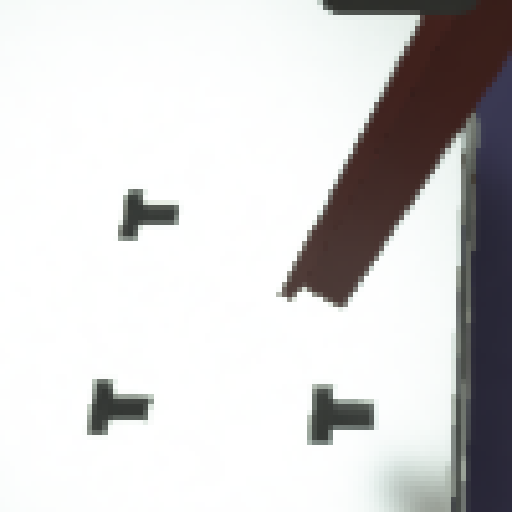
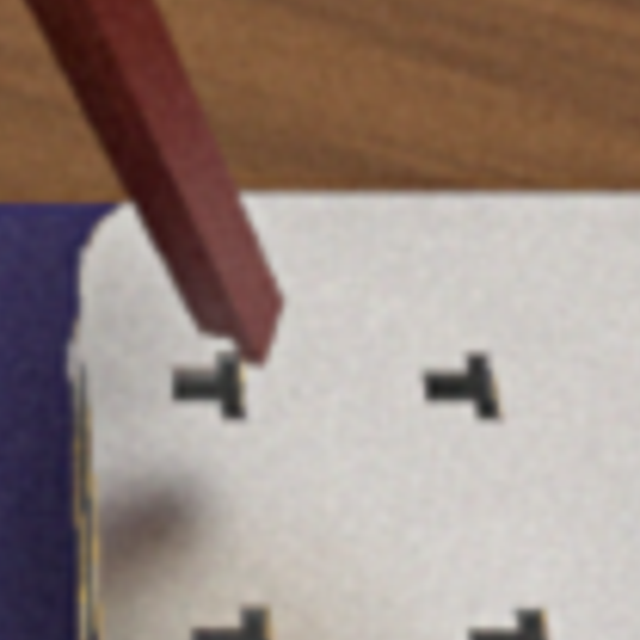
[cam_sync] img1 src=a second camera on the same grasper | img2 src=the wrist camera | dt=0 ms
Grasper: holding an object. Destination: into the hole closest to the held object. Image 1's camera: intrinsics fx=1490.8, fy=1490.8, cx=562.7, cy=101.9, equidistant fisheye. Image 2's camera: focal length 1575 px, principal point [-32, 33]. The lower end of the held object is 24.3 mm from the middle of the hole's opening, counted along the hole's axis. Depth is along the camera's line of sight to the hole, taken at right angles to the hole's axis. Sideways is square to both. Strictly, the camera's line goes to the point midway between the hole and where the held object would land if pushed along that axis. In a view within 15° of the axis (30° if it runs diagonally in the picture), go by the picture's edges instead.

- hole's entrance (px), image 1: [342, 414]
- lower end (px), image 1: [320, 285]
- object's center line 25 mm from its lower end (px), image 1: [377, 186]
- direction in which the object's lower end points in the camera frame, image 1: [-0.35, 0.47, 0.81]
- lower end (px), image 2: [239, 327]
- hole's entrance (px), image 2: [208, 384]
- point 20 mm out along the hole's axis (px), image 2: [233, 304]
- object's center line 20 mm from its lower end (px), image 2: [185, 217]
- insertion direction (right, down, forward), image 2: [0.00, 0.58, 0.81]
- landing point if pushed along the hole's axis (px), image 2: [207, 424]
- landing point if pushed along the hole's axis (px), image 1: [348, 380]
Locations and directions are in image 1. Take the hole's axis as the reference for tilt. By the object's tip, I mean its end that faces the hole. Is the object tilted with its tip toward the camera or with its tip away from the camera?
It's tilted 11.8° with its tip away from the camera.
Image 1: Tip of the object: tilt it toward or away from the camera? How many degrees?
Toward, 11.8°
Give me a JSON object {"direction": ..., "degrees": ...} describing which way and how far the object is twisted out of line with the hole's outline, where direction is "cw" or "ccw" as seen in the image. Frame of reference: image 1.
{"direction": "cw", "degrees": 22.2}
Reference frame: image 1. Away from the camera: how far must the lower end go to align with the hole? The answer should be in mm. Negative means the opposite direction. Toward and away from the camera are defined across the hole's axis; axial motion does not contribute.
-4.1
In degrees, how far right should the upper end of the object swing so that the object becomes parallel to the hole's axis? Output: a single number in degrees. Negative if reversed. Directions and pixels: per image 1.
-17.7
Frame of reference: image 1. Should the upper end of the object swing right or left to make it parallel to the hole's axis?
left
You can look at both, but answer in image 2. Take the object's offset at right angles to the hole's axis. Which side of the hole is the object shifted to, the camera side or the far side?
The camera side, 4.4 mm.
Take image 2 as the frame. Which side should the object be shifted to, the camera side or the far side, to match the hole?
The far side, 4.4 mm.
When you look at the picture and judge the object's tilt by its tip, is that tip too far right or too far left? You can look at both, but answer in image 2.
The tip is too far right.
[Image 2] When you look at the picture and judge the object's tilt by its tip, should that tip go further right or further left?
The tip should go further left.
